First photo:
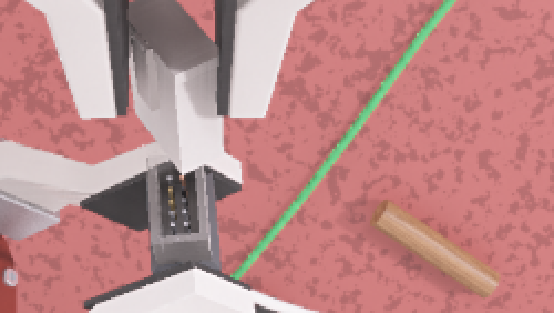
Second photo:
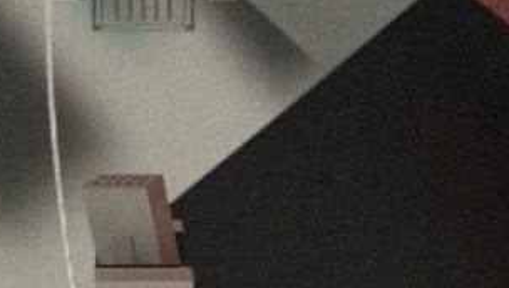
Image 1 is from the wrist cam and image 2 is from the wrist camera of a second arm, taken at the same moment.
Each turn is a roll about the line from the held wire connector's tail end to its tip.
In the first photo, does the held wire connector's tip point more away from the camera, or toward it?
Away

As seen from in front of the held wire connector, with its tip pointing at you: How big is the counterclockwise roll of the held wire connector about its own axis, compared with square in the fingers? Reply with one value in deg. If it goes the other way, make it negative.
-30
